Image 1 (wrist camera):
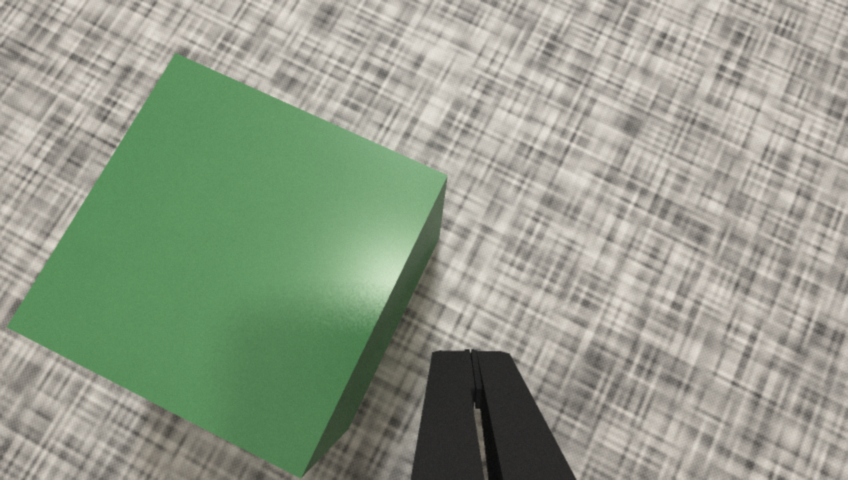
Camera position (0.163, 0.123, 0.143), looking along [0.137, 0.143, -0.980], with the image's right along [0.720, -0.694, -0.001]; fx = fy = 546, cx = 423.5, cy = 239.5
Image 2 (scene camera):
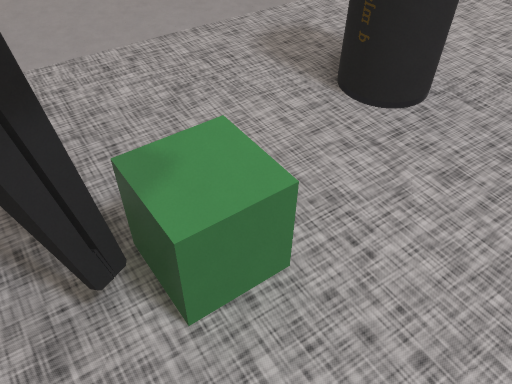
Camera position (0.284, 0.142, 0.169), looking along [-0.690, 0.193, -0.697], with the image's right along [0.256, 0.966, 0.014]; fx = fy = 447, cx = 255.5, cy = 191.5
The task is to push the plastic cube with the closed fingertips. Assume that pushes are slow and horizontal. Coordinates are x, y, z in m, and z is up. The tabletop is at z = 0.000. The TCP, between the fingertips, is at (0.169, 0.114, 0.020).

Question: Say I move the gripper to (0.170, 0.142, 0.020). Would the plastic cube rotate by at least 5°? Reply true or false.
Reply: true

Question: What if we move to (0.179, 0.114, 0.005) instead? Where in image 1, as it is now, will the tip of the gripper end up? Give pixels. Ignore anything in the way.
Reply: (492, 329)

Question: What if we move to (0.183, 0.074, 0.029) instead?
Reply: (667, 460)

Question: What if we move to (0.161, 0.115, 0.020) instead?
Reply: (441, 384)

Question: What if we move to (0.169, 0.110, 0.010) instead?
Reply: (479, 371)
